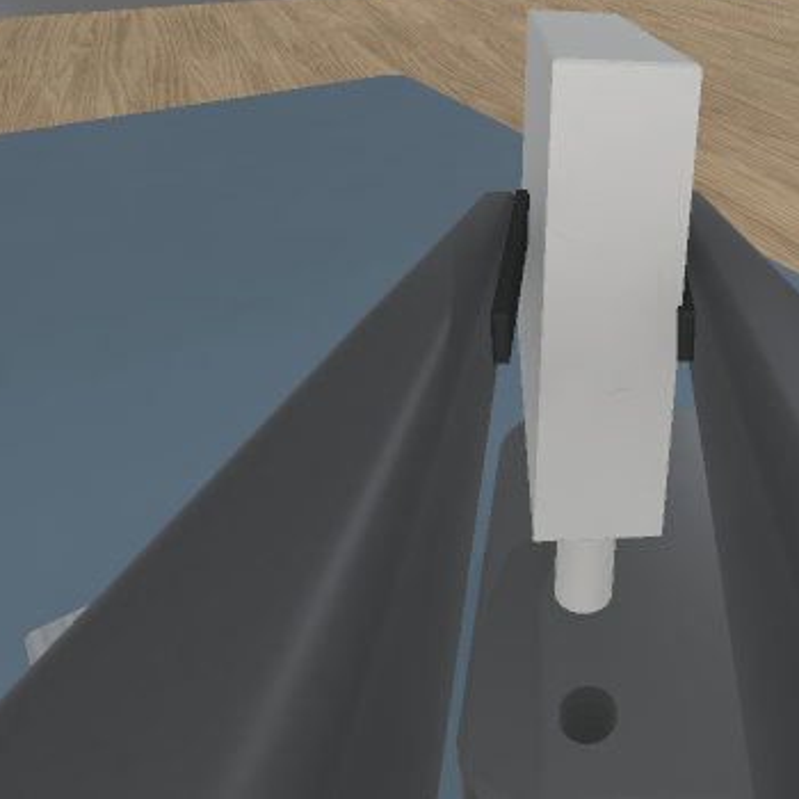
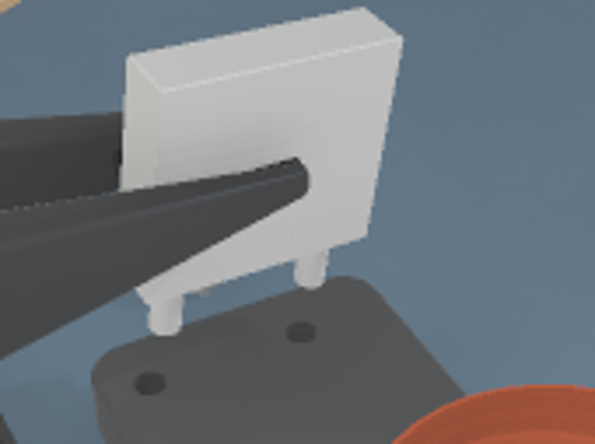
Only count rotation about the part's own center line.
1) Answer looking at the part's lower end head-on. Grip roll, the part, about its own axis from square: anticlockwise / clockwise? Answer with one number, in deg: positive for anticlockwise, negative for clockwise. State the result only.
-6
